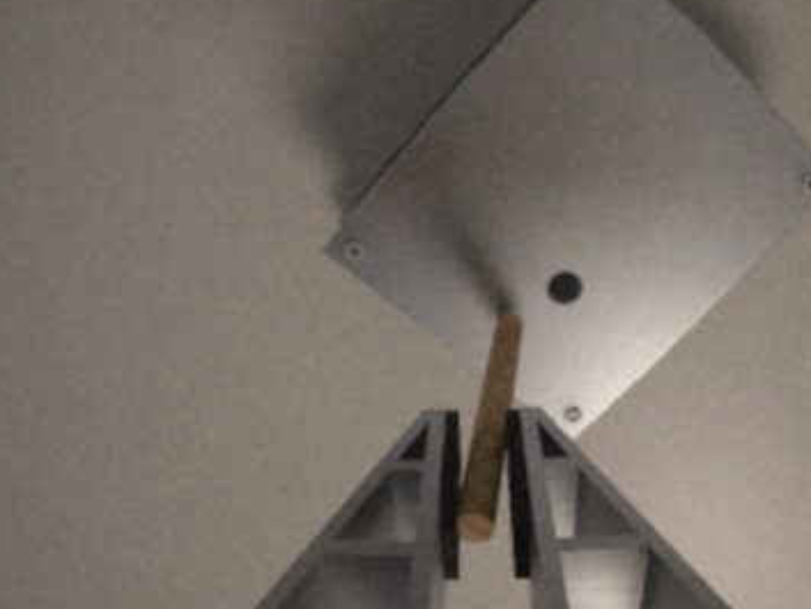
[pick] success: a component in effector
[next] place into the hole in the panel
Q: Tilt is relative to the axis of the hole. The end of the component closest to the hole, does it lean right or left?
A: It leans right.

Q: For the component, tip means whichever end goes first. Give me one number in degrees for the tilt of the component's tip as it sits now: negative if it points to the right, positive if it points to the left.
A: -8°

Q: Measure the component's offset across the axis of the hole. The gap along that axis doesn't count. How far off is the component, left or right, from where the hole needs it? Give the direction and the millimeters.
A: 13.3 mm left

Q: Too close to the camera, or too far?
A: Too far.

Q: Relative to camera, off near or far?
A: Far

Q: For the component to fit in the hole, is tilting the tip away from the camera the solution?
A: Yes
